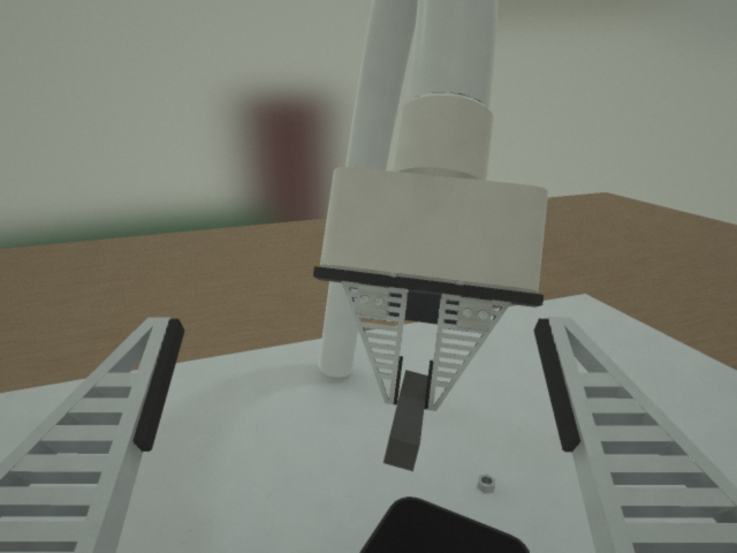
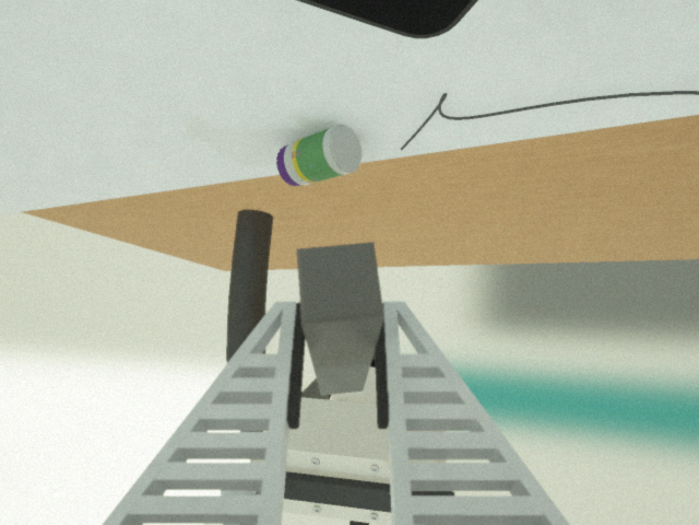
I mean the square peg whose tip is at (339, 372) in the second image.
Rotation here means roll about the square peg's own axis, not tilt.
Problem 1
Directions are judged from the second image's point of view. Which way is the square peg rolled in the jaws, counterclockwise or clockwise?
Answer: Counterclockwise

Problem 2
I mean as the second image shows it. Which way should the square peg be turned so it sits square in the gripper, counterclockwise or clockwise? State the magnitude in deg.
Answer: Clockwise, 6 degrees

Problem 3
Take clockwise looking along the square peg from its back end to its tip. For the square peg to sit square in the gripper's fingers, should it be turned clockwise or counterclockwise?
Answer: Clockwise

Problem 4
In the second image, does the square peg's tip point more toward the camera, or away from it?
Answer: Away
